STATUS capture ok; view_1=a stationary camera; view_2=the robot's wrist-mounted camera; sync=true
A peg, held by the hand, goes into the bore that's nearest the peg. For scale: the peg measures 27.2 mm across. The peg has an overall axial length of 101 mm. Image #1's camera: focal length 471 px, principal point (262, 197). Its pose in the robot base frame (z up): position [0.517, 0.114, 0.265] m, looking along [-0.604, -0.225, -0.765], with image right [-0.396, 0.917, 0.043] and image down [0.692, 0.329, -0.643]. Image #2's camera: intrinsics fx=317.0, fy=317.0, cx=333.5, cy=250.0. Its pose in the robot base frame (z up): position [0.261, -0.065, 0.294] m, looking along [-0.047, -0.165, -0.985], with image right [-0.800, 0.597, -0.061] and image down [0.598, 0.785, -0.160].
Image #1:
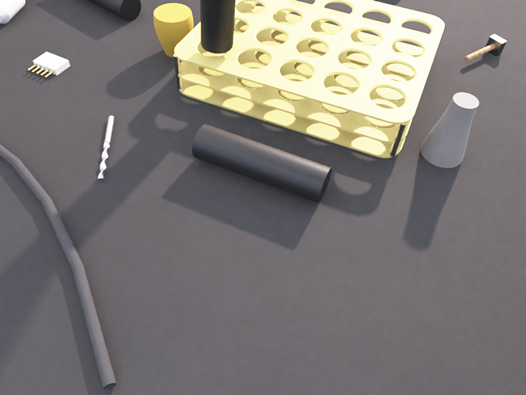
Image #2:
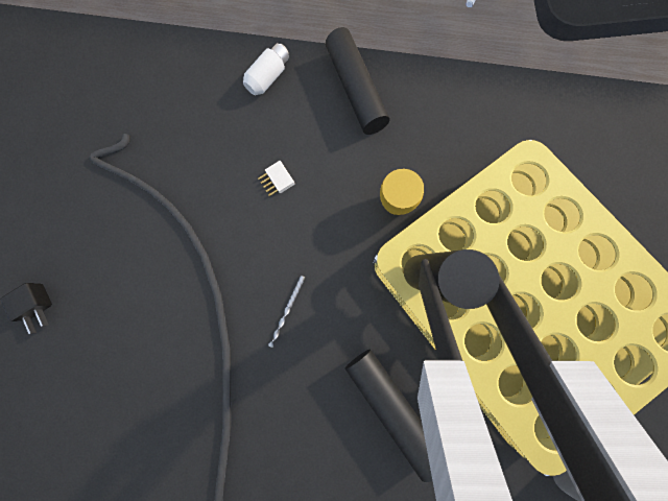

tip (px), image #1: (217, 43)
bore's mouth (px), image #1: (213, 46)
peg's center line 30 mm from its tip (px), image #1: (217, 11)
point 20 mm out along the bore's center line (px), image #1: (212, 24)
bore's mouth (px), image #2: (419, 262)
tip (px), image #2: (421, 272)
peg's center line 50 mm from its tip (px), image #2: (438, 274)
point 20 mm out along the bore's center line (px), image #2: (424, 259)
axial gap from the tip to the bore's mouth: 7.8 mm
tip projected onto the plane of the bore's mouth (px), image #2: (419, 273)
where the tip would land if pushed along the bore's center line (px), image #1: (217, 51)

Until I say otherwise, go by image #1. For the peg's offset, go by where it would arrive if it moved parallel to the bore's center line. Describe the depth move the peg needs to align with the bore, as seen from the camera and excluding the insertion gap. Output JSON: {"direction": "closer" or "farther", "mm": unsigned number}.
{"direction": "farther", "mm": 7.5}

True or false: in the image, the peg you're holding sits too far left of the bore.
False

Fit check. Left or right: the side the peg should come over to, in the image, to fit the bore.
Left

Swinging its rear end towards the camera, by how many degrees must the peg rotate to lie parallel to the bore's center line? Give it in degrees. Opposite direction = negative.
-6.5

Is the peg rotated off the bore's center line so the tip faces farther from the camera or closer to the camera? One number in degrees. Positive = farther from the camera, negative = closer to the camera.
6.5

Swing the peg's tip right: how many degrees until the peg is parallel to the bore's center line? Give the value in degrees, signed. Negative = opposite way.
2.9
